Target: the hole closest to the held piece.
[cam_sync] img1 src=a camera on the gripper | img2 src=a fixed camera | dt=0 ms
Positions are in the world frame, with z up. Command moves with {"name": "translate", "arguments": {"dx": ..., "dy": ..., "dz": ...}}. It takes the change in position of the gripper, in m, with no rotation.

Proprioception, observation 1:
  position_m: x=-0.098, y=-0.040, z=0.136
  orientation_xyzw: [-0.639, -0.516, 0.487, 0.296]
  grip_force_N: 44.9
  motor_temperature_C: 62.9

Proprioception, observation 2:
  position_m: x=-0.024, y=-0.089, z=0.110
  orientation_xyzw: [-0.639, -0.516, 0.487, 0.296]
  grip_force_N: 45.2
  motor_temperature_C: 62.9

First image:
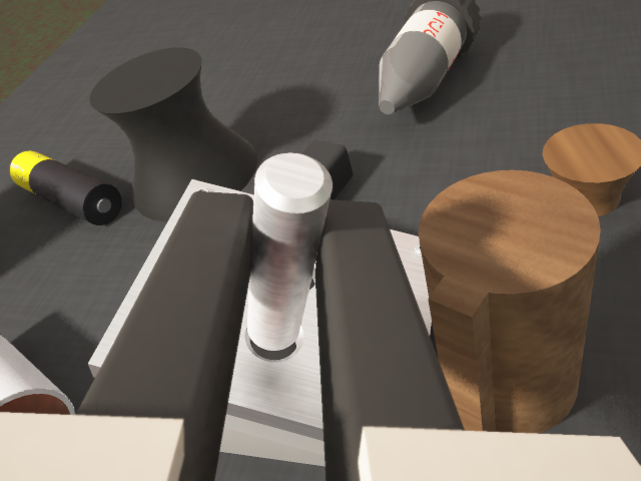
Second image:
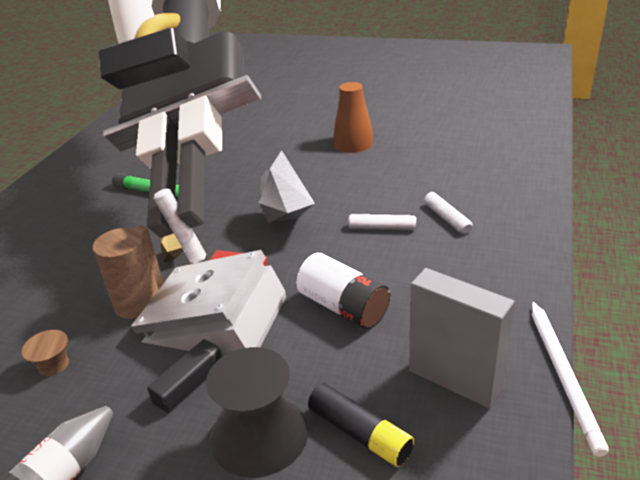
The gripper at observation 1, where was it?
x=-0.098, y=-0.040, z=0.136
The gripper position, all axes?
x=-0.024, y=-0.089, z=0.110
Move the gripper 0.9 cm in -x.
{"name": "translate", "arguments": {"dx": -0.009, "dy": 0.000, "dz": 0.000}}
